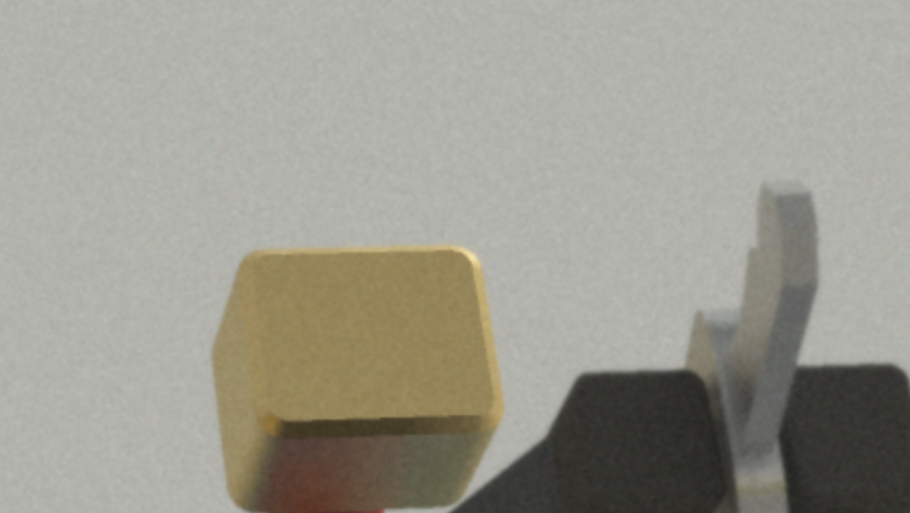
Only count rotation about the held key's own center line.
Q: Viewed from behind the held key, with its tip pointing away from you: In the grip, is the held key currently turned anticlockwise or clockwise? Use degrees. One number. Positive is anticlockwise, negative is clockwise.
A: 1
